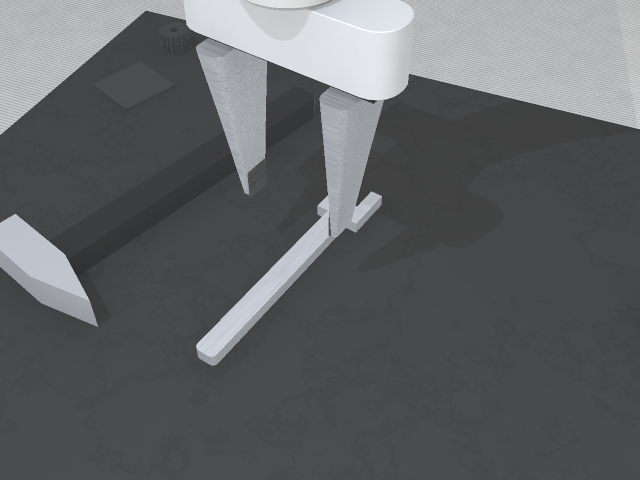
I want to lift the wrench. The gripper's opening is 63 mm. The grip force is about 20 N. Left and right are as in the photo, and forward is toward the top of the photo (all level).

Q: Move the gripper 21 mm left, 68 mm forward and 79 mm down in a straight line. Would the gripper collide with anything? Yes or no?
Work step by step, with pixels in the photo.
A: Path of the gripper's tip: [296, 208] to [274, 222]
Height above the table: 54 mm to -26 mm
After 61 mm, a finger hits the wrench at [312, 241].
Answer: Yes
